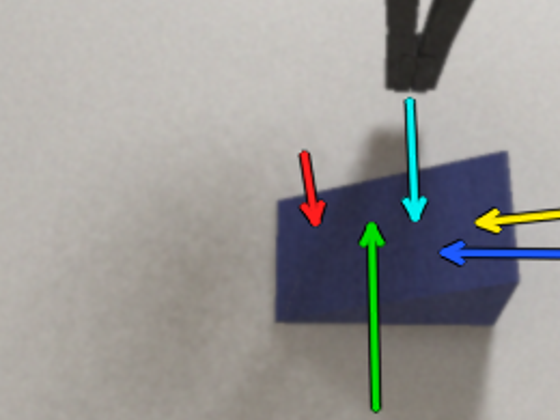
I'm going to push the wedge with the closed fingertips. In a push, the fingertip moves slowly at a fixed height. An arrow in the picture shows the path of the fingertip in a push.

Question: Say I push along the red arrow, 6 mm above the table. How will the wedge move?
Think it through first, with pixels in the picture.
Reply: The push goes from [304, 154] to [315, 222].
In the picture, it goes mostly down.
The center of mass is at [418, 247]. Projected to the push's height, it's at [415, 256].
The push's line passes left of the center of mass.
Pushing down, left of the center of mass, turns it counterclockwise.
Answer: It slides, and turns counterclockwise by about 15° (seen from above).
